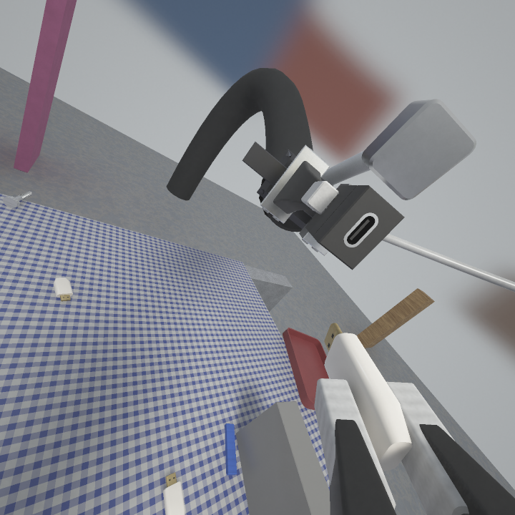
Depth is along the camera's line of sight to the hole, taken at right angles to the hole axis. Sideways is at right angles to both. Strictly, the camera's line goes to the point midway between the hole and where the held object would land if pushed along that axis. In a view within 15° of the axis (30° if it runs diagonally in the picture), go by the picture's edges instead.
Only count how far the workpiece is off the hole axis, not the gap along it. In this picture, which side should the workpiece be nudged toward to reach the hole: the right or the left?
It should be nudged toward the right.
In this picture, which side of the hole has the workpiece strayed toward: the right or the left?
It has strayed toward the left.
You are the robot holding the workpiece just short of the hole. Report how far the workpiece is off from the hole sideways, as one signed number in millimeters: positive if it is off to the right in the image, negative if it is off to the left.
-23.6 mm
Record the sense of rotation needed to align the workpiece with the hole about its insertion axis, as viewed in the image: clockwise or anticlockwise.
clockwise
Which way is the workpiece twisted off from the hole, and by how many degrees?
Counterclockwise, 27°
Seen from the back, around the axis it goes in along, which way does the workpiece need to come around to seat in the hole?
Clockwise
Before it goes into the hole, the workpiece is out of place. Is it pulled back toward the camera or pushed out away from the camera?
Pushed out
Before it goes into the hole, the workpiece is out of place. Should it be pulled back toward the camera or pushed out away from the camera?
Pulled back
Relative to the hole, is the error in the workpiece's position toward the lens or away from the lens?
Away from the lens
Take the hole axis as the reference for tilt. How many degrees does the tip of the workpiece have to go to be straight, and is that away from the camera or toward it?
9°, away from the camera
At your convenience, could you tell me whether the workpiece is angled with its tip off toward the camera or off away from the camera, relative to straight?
Toward
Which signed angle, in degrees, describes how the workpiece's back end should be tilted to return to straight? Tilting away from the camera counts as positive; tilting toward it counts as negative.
-9°
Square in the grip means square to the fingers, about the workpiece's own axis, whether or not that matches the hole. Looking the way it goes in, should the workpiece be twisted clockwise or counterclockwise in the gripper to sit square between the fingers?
It should be twisted counterclockwise in the gripper.
